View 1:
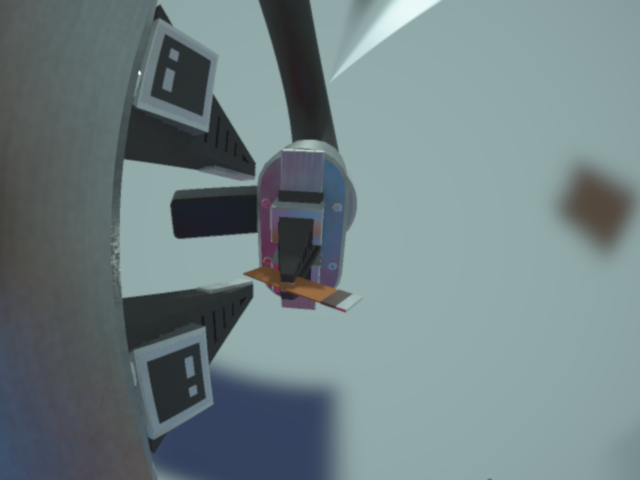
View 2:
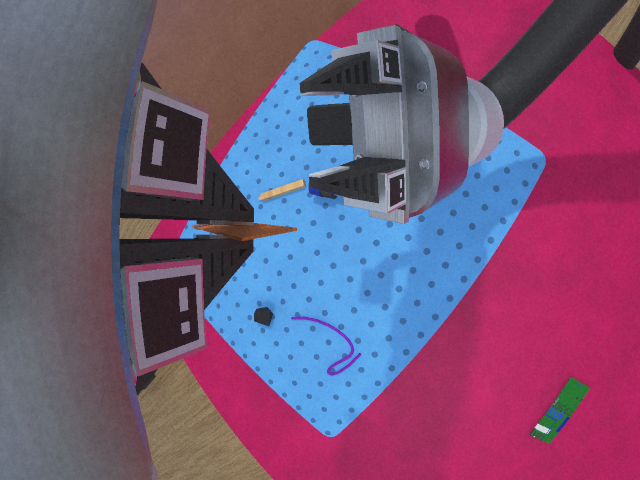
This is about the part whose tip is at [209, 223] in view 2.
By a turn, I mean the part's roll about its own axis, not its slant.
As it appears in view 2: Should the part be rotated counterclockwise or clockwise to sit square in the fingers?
Clockwise
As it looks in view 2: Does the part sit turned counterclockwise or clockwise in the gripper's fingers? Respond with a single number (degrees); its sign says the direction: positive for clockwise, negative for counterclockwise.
-10
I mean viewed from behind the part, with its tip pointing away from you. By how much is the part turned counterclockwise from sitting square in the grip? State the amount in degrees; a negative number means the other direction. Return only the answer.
10
